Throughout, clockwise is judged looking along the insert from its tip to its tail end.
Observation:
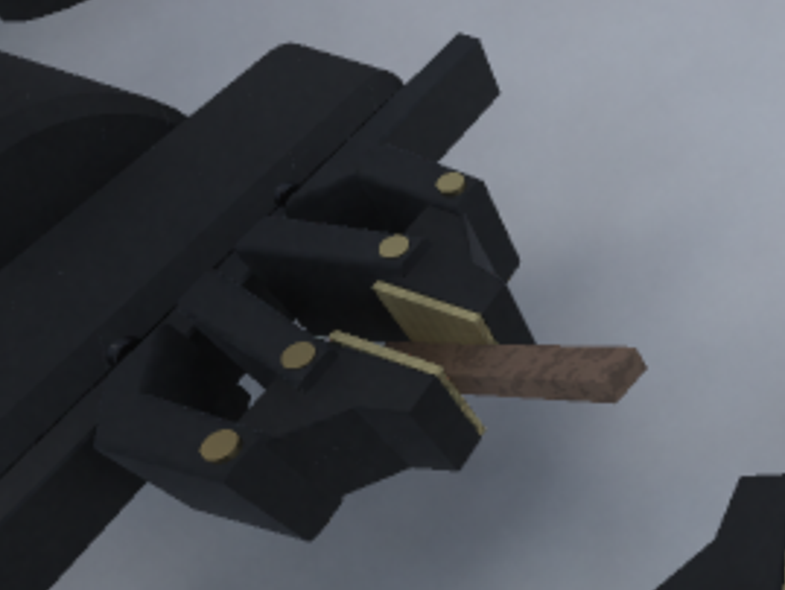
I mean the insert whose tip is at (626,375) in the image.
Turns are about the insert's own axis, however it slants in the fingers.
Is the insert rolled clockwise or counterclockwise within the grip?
clockwise
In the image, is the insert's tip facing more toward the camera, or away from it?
toward
